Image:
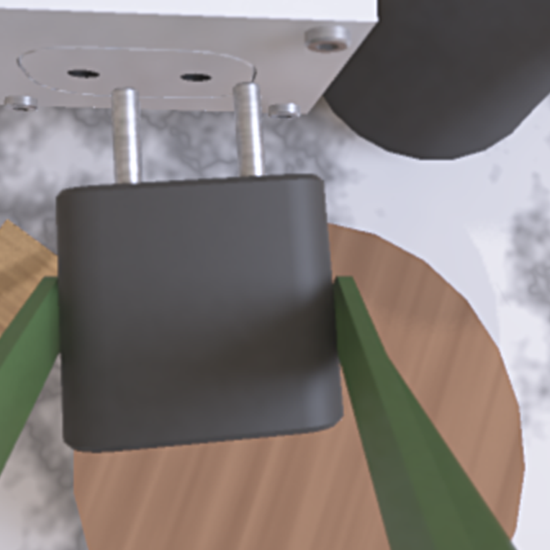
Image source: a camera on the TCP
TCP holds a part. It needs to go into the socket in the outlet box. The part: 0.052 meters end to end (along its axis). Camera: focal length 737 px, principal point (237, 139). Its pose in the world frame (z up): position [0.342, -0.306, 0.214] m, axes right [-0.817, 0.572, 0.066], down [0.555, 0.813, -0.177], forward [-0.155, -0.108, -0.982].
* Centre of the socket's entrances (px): (140, 75)
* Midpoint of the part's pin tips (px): (185, 86)
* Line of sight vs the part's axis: 77°
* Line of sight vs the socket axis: 75°
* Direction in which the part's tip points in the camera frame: [-0.07, -0.99, 0.15]
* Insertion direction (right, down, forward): [0.02, -0.98, 0.18]
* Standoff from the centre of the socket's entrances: 4.1 mm
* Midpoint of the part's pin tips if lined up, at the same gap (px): (139, 99)
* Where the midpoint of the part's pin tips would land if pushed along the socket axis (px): (186, 61)
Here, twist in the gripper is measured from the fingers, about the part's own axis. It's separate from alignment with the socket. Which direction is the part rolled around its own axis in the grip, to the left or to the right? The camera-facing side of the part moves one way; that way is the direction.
Right
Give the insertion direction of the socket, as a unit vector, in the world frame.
[-0.59, -0.81, 0.00]
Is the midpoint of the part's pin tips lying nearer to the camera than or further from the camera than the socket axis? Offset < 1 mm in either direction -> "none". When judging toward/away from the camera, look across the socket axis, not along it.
Nearer
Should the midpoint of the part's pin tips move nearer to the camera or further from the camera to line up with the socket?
Further
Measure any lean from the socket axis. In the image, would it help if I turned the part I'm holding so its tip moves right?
Yes
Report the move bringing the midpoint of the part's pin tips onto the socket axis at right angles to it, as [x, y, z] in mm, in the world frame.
[6.4, -4.6, -9.6]
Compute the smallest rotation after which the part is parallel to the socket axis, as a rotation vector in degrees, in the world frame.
[1, -1, -5]
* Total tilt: 5°
